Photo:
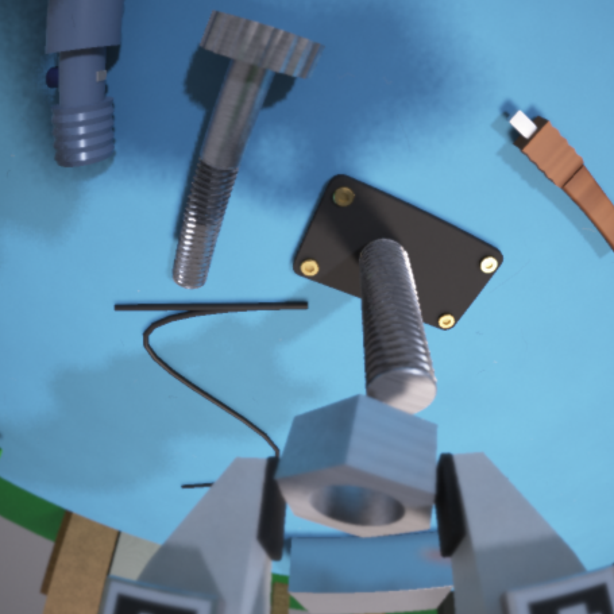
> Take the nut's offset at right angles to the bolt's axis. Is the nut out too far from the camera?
No
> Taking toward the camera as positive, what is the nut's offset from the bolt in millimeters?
1.8 mm
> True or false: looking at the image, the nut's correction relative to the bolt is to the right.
True
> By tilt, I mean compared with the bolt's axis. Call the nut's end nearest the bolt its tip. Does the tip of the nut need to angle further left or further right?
Further left
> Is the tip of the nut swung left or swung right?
It's swung right.
